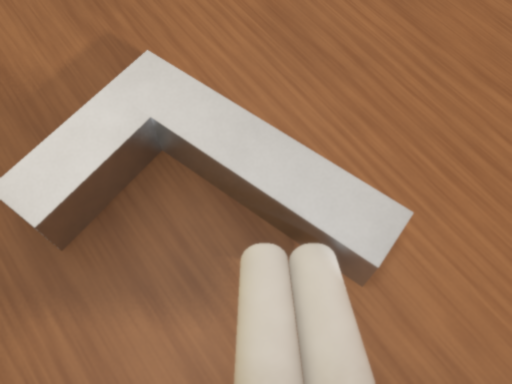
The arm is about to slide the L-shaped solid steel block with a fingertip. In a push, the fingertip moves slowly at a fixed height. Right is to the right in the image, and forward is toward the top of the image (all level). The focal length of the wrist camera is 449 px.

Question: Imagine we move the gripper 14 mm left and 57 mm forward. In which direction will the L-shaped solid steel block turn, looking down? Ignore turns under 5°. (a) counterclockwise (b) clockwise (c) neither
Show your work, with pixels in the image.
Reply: The push goes from [288, 261] to [243, 106].
In the image, it goes mostly up.
The center of mass is at [197, 163].
The push's line passes right of the center of mass.
Pushing up, right of the center of mass, turns it counterclockwise.
Answer: a

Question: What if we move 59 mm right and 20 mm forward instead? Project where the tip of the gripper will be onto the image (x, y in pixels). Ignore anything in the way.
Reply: [473, 199]

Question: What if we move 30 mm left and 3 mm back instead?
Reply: [185, 272]

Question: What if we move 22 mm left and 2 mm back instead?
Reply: [214, 268]
